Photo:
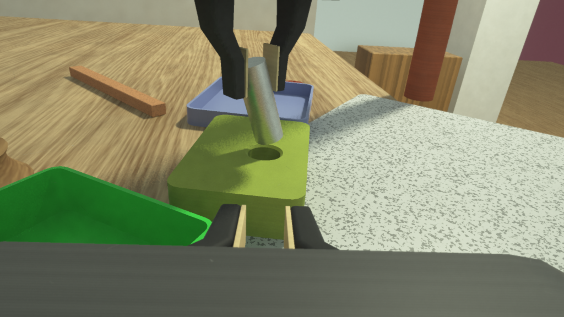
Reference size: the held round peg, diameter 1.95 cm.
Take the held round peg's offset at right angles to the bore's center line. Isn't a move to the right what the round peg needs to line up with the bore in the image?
No

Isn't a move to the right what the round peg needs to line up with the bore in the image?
No

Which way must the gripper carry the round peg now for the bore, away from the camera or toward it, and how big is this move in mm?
Toward the camera, 4 mm.

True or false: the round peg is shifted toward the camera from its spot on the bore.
False

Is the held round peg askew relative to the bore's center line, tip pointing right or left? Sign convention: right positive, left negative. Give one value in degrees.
15.8

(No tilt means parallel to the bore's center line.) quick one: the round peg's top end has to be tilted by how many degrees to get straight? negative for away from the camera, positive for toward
-6.5°

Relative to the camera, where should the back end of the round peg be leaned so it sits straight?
Away from the camera
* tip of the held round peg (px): [269, 137]
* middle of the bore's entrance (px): [264, 151]
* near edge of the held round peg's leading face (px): [269, 144]
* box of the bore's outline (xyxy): [247, 145, 280, 159]
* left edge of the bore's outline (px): [247, 150]
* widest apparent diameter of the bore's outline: 33 px
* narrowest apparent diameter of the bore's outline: 14 px
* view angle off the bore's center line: 64.3 deg
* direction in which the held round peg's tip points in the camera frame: [0.20, 0.82, 0.54]
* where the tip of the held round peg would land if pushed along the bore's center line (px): [268, 149]
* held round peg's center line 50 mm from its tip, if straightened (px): [273, 62]
